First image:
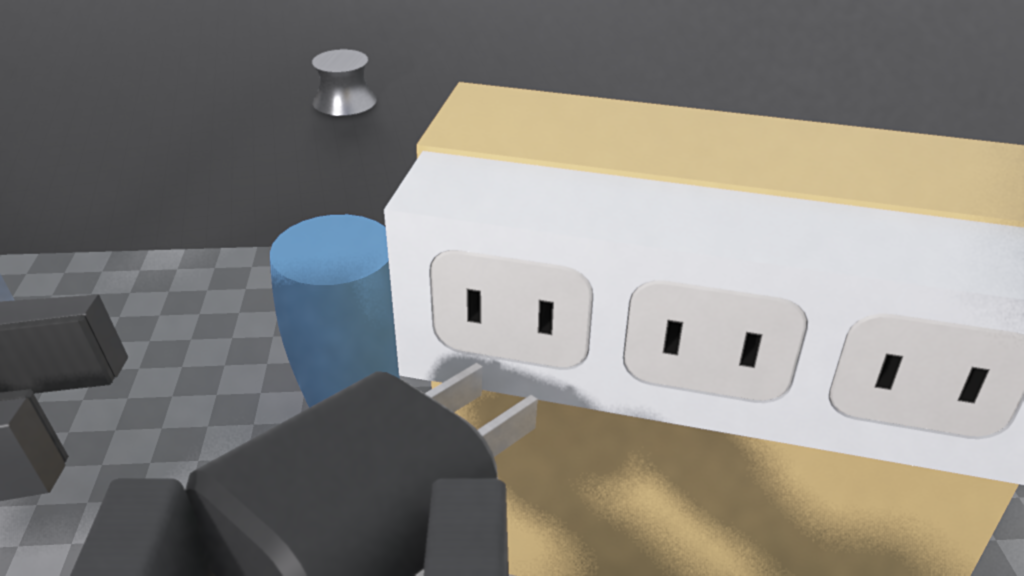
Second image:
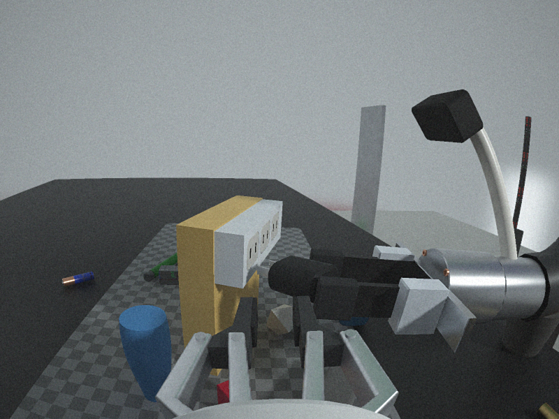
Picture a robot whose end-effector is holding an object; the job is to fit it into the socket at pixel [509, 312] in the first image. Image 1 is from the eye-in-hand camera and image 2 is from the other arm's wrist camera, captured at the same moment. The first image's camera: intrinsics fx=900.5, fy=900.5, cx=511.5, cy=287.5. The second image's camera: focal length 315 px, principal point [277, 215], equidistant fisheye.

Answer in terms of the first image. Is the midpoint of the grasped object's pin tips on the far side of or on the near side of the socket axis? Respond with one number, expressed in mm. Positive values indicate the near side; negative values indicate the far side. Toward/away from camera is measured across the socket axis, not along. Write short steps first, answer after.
The first image: tip at [506, 394], socket at [509, 312]
The second image: tip at [263, 266], socket at [253, 250]
Let g be the gap along the axis, d the offset away from the first image's camera, and s the offset to the right in the first image
s ≈ 4.5 mm
In the first image it looks 13.4 mm out along the axis: 0.65 g + 0.76 d - 0.02 s = 13.4
In the second image it looks 8.9 mm out along the axis: 0.97 g + 0.03 d + 0.26 s = 8.9
Solving: g = 7.6 mm, d = 11.2 mm
Final answer: -11.2
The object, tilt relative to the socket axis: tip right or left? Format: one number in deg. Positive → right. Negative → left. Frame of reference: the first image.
29
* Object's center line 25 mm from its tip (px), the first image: [398, 463]
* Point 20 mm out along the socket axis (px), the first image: [479, 390]
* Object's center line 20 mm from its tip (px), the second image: [284, 273]
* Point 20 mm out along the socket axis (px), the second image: [280, 254]
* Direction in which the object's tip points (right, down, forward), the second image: [-0.75, -0.10, 0.65]
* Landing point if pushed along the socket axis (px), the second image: [253, 265]
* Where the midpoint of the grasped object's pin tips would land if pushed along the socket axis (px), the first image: [517, 364]
